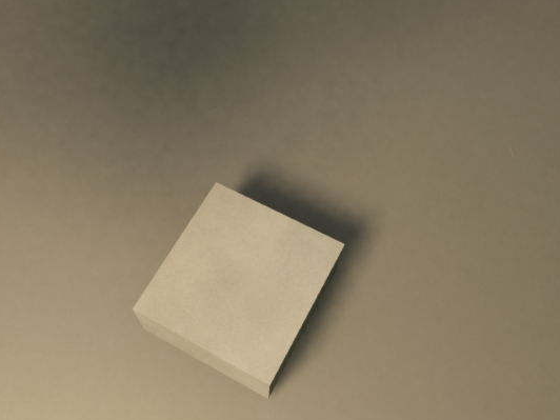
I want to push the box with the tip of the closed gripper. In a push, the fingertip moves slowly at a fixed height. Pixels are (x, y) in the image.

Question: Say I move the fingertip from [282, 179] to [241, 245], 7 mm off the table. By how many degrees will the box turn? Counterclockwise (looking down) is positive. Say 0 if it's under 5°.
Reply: 23
